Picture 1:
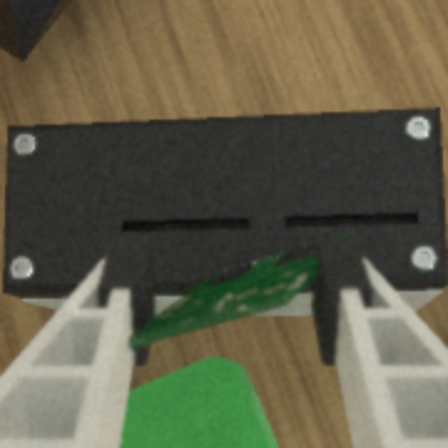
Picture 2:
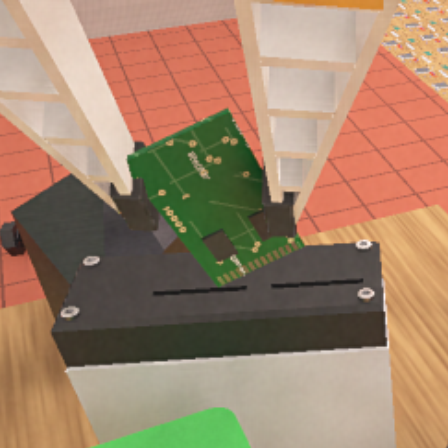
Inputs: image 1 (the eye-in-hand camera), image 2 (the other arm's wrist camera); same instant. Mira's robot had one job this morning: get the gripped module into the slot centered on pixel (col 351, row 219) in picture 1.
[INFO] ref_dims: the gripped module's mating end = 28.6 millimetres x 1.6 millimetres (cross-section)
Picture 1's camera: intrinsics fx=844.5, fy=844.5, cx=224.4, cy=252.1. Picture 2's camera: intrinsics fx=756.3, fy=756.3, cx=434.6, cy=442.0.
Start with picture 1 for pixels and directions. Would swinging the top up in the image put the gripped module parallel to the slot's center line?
yes
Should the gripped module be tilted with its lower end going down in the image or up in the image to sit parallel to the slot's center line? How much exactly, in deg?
down, 19°
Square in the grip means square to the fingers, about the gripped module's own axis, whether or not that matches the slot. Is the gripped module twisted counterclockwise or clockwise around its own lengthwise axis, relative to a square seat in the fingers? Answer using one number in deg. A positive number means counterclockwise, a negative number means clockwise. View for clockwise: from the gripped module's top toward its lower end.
20
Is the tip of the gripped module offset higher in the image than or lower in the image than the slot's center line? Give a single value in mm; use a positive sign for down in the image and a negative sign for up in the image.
10
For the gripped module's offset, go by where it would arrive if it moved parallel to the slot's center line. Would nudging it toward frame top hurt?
No
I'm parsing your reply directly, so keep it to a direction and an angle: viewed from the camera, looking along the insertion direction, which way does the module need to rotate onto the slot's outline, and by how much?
clockwise 15°
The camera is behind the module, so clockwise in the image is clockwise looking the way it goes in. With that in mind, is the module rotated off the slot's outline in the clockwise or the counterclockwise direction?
It's rotated off in the counterclockwise direction.
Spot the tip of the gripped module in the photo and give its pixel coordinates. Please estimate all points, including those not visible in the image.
(282, 256)
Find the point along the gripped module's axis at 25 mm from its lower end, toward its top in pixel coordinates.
(248, 284)
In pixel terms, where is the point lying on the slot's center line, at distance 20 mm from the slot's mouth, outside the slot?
(354, 201)
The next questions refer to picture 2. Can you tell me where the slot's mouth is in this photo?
(317, 283)
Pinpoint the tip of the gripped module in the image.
(261, 265)
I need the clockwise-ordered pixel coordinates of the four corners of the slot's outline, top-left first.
(271, 284), (363, 278), (363, 283), (270, 288)
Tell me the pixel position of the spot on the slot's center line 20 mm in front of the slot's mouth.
(309, 227)
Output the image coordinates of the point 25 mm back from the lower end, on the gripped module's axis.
(223, 209)
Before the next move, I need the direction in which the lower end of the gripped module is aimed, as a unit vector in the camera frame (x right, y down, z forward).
[0.20, 0.39, 0.90]
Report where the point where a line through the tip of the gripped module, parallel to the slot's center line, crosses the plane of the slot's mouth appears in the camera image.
(268, 304)
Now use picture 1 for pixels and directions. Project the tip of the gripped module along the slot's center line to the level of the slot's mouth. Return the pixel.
(285, 264)
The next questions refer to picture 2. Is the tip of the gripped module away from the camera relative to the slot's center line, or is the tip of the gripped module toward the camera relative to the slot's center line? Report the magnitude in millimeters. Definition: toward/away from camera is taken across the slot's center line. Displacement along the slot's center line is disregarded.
toward, 8 mm
